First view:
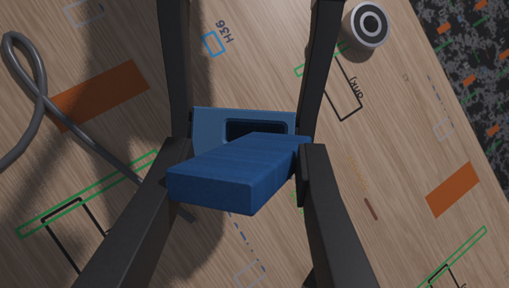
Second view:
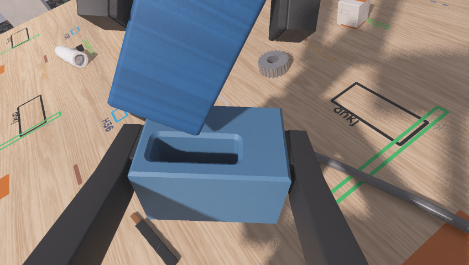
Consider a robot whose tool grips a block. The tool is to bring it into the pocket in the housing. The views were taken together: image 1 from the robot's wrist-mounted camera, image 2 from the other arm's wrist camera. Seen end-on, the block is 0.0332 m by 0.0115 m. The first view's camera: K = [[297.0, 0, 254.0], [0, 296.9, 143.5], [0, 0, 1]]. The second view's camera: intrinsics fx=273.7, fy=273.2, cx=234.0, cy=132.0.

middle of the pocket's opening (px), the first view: [254, 133]
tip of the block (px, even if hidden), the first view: [280, 144]
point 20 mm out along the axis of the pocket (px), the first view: [255, 131]
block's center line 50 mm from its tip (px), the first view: [236, 172]
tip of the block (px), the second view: [157, 114]
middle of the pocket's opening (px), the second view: [194, 147]
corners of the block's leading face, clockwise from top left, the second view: [117, 93], [197, 122], [195, 136], [109, 105]
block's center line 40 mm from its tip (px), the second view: [196, 9]
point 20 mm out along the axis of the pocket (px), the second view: [190, 109]
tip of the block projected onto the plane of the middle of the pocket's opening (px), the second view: [162, 135]
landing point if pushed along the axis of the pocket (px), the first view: [278, 144]
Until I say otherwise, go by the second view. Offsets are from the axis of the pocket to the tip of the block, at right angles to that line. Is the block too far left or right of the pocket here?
left
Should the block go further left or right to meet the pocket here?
right
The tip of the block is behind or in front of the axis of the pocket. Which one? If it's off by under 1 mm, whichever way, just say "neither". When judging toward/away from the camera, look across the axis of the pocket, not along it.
behind
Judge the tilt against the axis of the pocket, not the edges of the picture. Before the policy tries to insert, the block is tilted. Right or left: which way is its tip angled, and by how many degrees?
Left, 27 degrees
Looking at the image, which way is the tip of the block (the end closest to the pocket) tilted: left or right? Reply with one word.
left
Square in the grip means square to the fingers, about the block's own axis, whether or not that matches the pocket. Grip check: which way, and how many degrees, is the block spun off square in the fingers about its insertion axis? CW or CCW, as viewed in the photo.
CCW 3°
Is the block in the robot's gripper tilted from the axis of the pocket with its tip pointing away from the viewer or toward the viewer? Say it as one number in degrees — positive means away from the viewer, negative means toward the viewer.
-7
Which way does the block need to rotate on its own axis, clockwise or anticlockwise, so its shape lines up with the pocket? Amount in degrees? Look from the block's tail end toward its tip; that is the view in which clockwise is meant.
clockwise, 1 degree
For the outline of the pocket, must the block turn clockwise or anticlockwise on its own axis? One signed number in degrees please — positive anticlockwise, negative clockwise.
-1
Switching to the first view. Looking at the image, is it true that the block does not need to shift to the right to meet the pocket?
Yes
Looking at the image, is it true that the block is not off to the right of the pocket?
No
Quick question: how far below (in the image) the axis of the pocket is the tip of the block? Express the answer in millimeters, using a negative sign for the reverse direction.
6.3
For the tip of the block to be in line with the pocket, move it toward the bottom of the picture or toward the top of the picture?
up
